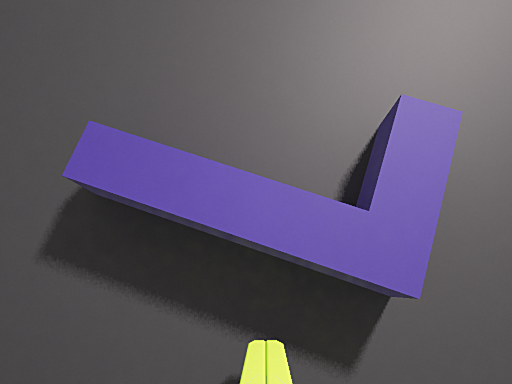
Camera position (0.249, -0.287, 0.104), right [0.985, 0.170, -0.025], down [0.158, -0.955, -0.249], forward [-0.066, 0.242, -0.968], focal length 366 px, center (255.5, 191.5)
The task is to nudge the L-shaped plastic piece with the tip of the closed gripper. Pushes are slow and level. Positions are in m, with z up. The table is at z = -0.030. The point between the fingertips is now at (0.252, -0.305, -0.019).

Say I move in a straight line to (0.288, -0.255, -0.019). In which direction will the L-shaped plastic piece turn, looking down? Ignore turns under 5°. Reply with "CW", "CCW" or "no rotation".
CCW

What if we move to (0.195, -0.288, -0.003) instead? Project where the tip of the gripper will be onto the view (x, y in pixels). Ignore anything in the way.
(81, 256)
